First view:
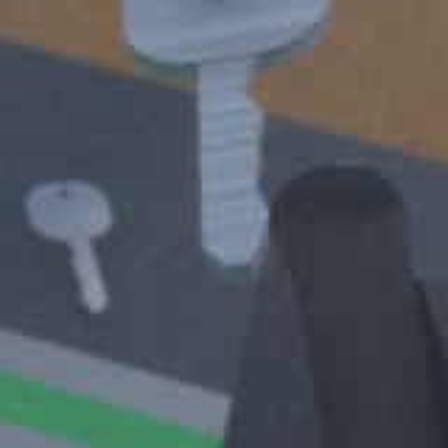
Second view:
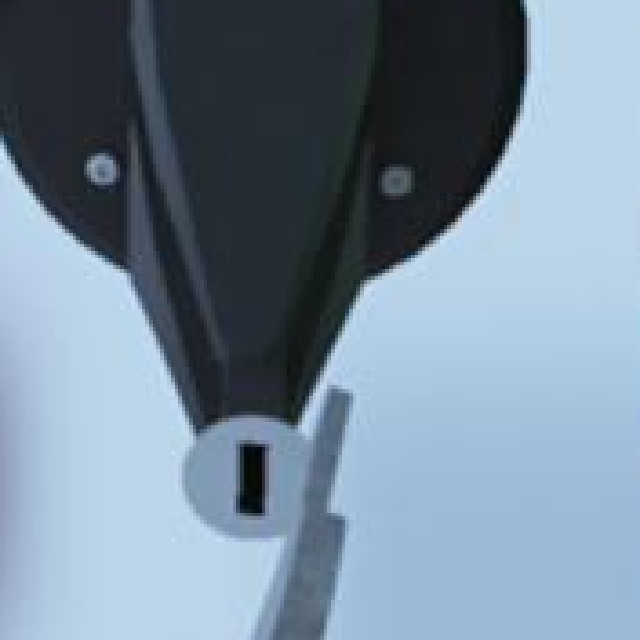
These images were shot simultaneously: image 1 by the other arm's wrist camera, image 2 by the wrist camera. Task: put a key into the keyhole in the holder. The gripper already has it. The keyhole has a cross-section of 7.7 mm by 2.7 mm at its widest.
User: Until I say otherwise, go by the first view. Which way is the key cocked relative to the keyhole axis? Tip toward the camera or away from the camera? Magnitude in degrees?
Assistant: away, 9 degrees
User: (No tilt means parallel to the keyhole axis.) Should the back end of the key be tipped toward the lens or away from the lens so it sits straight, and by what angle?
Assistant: Away from the lens, 9°
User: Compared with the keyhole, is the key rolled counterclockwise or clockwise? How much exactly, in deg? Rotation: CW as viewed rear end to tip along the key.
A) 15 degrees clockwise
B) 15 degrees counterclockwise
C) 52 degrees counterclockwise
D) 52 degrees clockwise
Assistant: A
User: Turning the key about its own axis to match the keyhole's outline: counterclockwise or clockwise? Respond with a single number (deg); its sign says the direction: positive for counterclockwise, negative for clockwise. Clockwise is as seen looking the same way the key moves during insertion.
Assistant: 15
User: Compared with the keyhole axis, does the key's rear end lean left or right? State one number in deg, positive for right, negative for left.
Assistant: 1
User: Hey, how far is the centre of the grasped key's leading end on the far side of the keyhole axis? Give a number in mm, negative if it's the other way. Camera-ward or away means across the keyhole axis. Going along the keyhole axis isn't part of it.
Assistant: 5.4
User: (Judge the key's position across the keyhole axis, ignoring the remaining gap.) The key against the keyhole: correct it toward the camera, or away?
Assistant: toward the camera
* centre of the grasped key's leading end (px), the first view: [241, 272]
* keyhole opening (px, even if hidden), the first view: [337, 222]
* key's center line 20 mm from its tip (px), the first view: [233, 125]
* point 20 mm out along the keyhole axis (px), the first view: [318, 101]
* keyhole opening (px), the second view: [252, 479]
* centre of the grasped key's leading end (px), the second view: [333, 406]
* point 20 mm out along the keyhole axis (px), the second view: [250, 613]
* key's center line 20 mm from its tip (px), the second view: [304, 528]
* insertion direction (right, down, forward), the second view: [0.07, -0.31, 0.95]
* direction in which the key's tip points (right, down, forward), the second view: [0.22, -0.28, 0.93]
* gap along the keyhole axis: 1.0 mm
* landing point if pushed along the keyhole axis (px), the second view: [333, 401]
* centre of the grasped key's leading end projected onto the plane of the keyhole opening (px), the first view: [242, 279]
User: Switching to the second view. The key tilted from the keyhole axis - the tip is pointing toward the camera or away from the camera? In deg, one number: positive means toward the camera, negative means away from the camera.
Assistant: -1
